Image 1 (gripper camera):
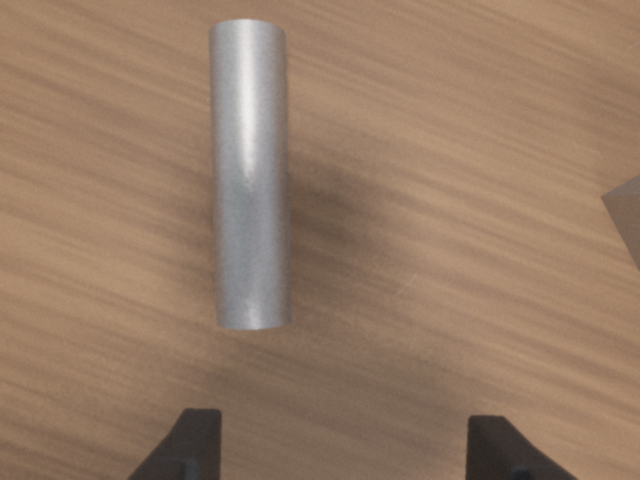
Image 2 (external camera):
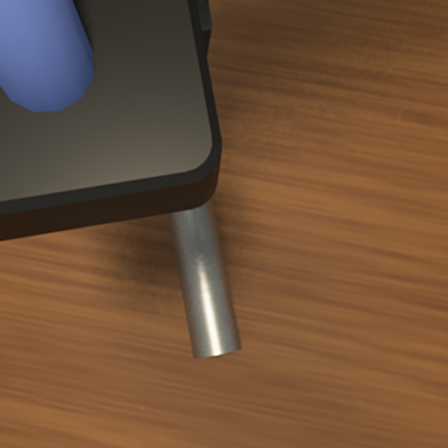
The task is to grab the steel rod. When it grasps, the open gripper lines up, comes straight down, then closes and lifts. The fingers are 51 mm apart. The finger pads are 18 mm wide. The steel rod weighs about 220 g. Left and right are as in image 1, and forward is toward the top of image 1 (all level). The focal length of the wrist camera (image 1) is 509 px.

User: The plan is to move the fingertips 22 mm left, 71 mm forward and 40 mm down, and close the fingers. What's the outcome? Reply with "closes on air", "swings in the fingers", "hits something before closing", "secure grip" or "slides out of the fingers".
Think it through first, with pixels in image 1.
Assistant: Open fingertips: (162, 141) and (345, 148)
Their height above the table: 10 mm
Way in: clear.
The fingers overlap it by 11 mm from their tips.
Width at the pads: 21 mm
Once gripped, the pads press on it head-on.
Weight: about 220 g
Center of mass: (250, 179), 10 mm horizontally from the middle of where it's gripped
The pads can hold that.
Answer: secure grip

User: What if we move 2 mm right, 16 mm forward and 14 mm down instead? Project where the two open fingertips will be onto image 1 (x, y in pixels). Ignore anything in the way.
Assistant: (240, 363) and (457, 369)

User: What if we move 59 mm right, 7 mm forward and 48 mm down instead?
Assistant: (441, 356) and (606, 360)

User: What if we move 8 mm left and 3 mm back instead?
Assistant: (182, 472) and (427, 477)

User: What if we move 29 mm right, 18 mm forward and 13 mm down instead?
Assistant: (356, 353) and (572, 359)

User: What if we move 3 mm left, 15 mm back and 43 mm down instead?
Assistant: (234, 437) and (407, 441)
